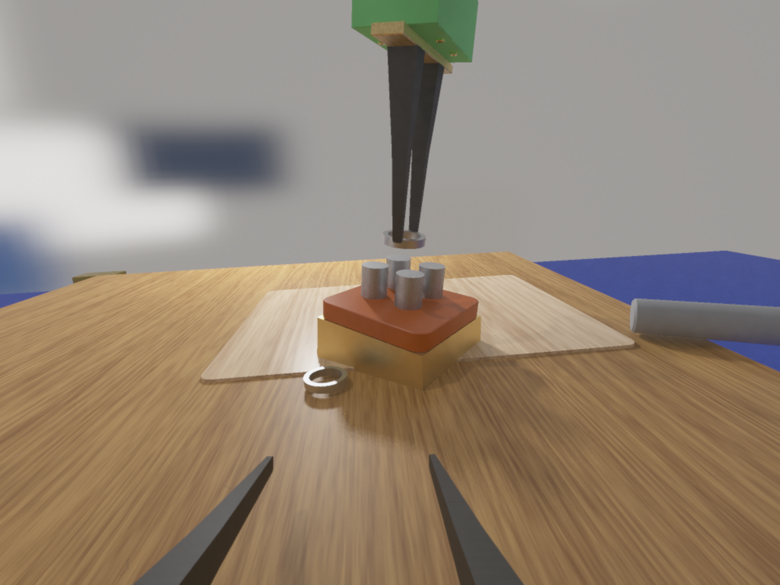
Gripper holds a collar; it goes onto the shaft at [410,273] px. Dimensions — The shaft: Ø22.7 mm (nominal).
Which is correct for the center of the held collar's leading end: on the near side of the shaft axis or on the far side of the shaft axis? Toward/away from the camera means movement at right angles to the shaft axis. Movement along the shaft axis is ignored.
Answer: Near side

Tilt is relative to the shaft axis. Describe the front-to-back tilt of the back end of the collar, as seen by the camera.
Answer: Leaning toward the camera

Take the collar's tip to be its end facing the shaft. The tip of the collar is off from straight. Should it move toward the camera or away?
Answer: toward

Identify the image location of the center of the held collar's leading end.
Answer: (403, 243)

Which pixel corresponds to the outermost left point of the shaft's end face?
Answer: (396, 272)

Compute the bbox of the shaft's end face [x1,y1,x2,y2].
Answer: [396, 269, 424, 277]

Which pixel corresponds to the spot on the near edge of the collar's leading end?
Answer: (402, 249)

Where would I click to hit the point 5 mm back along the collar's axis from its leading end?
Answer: (404, 236)

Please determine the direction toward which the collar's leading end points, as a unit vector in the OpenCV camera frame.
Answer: [-0.08, 0.93, 0.37]

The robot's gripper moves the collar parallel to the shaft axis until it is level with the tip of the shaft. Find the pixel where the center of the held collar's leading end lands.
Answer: (401, 278)
